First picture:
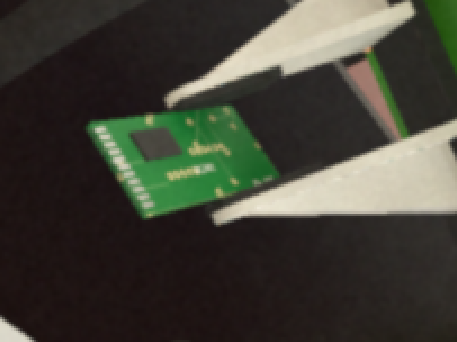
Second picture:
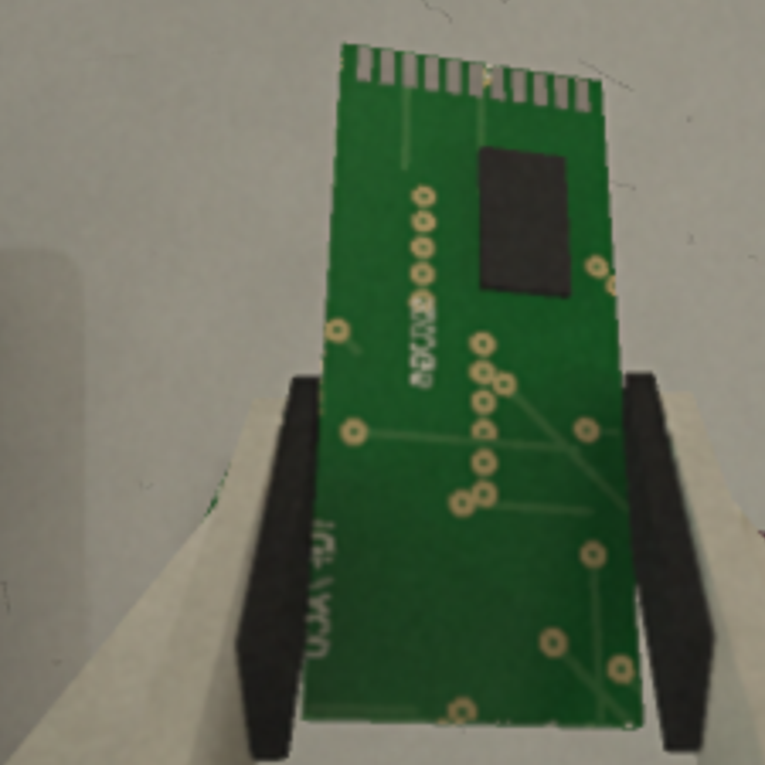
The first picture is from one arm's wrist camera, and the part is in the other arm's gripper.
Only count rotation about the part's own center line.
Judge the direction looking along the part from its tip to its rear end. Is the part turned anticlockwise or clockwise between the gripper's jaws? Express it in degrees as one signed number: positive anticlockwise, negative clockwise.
13
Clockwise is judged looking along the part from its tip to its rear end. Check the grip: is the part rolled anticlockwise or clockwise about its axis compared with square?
Anticlockwise
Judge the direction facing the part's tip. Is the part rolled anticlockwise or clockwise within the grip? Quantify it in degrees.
13° anticlockwise
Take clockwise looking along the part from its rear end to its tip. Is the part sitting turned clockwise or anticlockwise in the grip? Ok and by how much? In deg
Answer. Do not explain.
13° clockwise
